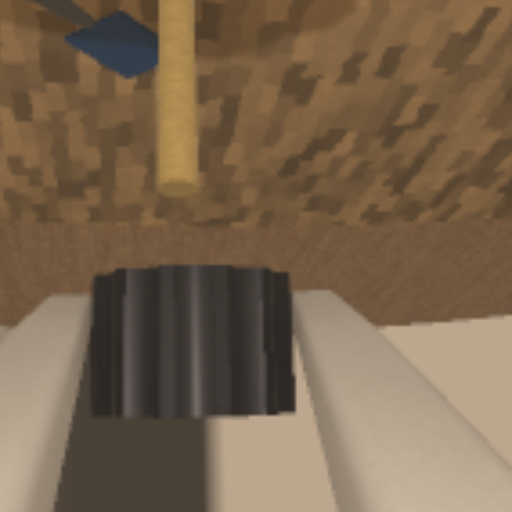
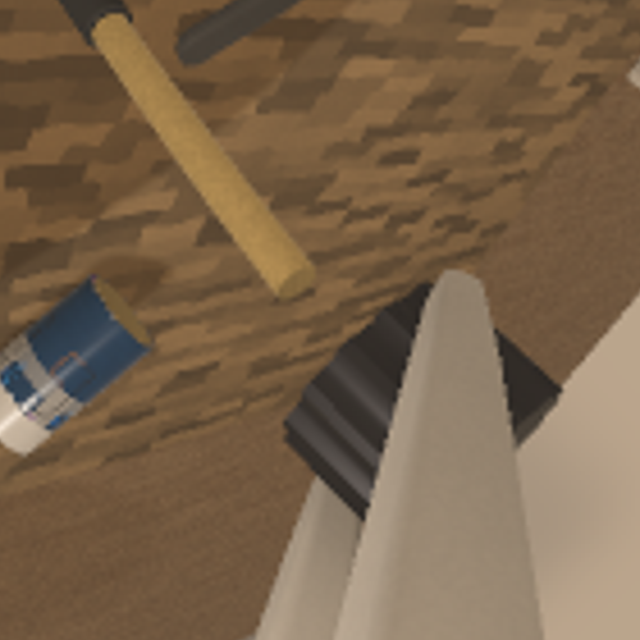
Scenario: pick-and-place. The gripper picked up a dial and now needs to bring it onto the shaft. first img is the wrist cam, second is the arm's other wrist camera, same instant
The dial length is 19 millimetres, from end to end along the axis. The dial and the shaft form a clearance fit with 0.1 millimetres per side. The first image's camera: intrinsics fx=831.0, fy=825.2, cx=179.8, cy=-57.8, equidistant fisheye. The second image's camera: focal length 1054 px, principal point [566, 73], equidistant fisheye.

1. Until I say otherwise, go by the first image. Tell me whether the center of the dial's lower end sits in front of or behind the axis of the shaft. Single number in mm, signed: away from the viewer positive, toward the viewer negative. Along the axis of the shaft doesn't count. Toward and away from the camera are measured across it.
-0.9
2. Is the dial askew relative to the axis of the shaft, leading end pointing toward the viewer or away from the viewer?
toward
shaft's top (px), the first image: [177, 189]
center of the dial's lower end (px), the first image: [191, 280]
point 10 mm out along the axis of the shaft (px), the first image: [178, 253]
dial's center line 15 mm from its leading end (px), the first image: [192, 388]
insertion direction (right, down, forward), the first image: [-0.01, -0.76, 0.64]
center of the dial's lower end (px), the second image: [366, 362]
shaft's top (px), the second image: [297, 283]
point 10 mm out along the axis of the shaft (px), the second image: [344, 342]
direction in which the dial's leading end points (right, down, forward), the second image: [-0.74, -0.62, 0.27]
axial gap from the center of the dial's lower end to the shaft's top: 14.3 mm
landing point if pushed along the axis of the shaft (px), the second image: [296, 275]
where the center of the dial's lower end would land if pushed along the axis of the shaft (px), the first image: [189, 186]
